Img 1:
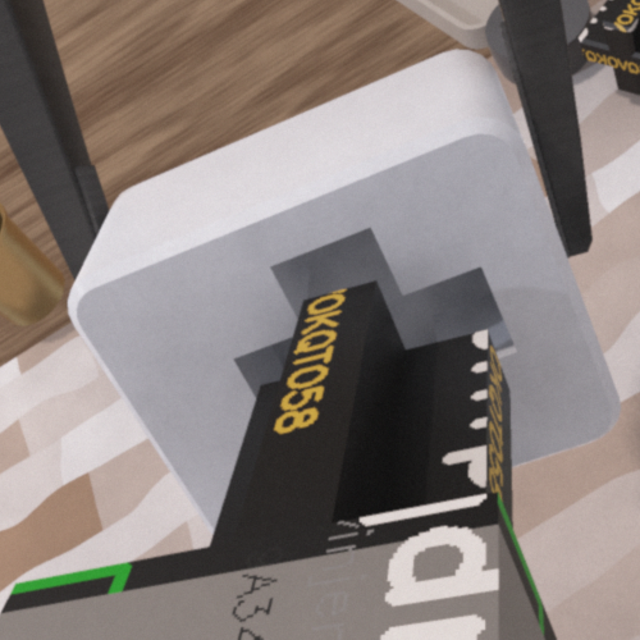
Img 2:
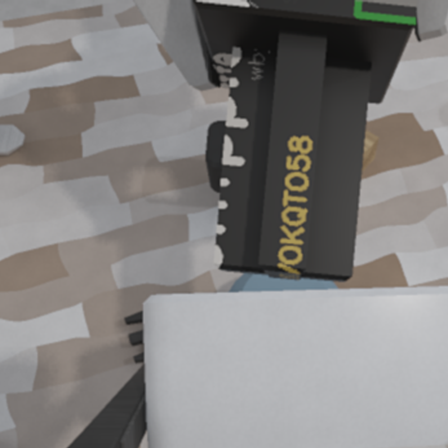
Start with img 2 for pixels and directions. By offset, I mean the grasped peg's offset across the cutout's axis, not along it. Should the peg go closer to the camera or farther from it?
Closer

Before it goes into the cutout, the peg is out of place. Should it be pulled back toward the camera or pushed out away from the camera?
Pulled back

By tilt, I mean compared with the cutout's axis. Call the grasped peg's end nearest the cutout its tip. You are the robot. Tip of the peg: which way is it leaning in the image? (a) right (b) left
b

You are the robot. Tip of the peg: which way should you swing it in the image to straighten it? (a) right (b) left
a
